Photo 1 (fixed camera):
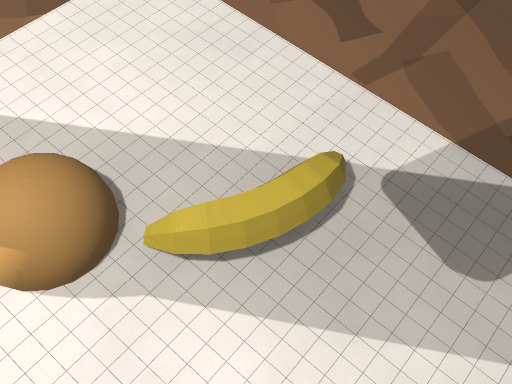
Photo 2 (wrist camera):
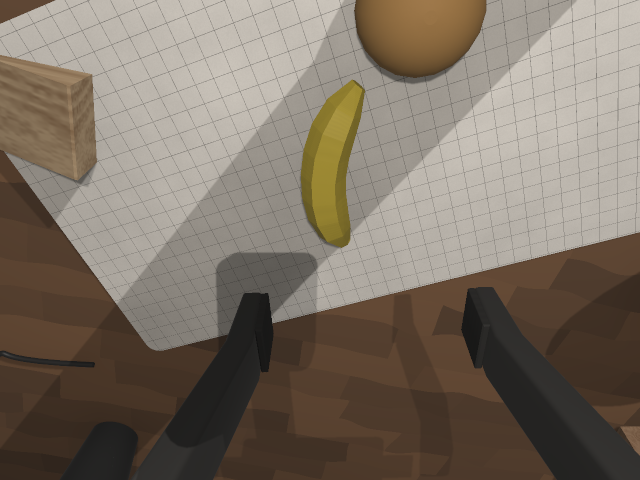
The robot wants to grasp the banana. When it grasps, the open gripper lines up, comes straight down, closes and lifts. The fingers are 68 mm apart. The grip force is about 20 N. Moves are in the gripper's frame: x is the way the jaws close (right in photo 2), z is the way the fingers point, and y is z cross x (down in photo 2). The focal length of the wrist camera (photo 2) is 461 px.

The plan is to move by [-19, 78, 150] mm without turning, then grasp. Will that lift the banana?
No.

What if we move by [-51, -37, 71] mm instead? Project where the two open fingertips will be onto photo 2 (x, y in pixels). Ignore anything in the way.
[165, 147] and [317, 141]

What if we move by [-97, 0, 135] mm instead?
[135, 169] and [246, 166]

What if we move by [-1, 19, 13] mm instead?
[277, 327] and [448, 323]

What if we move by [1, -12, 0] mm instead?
[270, 287] and [471, 282]
